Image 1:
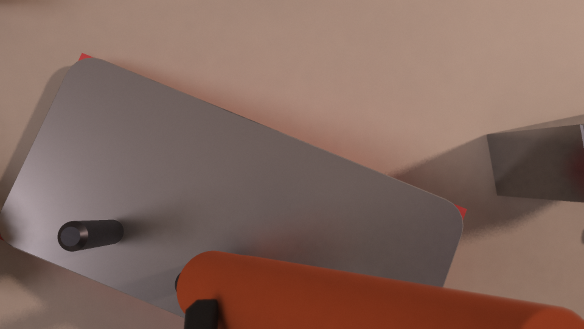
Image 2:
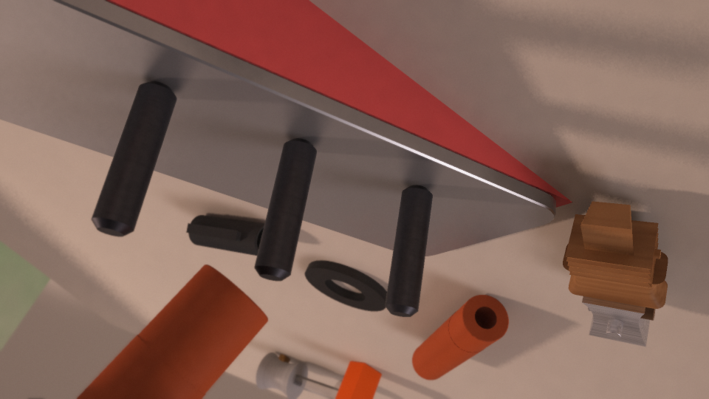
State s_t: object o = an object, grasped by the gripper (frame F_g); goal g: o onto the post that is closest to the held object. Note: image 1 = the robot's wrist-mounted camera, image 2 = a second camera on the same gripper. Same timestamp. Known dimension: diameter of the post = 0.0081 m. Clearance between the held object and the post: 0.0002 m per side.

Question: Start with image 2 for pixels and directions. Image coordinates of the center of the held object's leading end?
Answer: [237, 292]
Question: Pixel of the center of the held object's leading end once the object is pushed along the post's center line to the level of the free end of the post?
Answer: [242, 272]
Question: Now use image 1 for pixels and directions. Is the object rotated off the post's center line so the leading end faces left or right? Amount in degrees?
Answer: 29° left
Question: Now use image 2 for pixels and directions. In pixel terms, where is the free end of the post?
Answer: [271, 277]
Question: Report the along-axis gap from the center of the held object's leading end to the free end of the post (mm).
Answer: 4.4
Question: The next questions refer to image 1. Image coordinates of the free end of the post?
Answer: [189, 285]
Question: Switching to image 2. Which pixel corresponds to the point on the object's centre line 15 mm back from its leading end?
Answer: [186, 347]
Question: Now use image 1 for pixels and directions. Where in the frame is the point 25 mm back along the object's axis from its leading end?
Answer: [254, 301]
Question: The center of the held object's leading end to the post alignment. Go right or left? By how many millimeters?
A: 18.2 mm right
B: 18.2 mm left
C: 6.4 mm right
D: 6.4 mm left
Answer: D
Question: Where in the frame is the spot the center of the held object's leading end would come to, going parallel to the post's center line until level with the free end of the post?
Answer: [213, 284]
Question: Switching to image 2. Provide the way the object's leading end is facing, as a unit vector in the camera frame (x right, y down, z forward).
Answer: [0.62, -0.70, 0.35]
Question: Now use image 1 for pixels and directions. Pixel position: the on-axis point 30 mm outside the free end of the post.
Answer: [162, 307]
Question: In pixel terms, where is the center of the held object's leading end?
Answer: [211, 286]
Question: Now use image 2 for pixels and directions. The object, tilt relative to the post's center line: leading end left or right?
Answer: right
